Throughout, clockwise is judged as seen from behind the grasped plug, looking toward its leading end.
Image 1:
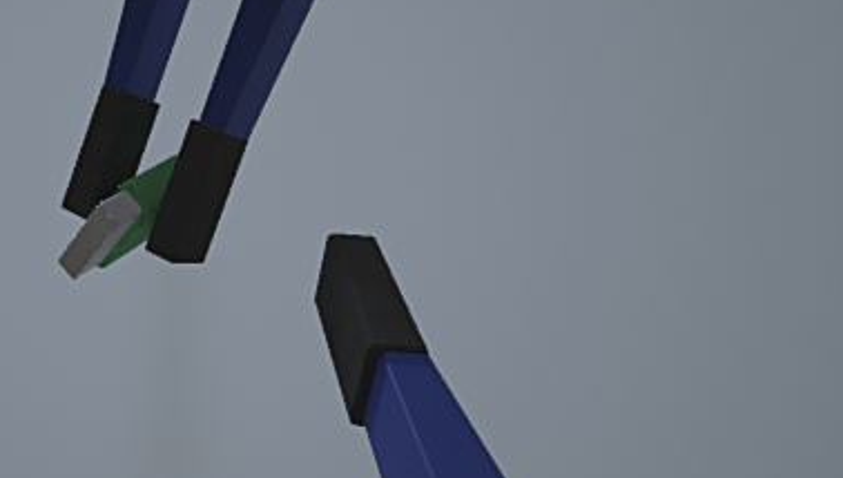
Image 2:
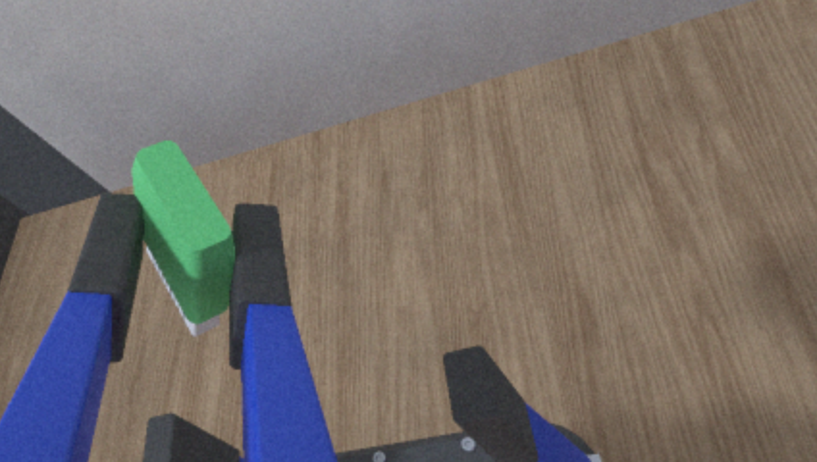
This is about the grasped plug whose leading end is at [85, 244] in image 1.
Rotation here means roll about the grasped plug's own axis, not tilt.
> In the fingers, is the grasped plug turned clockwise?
no

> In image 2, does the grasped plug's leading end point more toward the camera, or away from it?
away
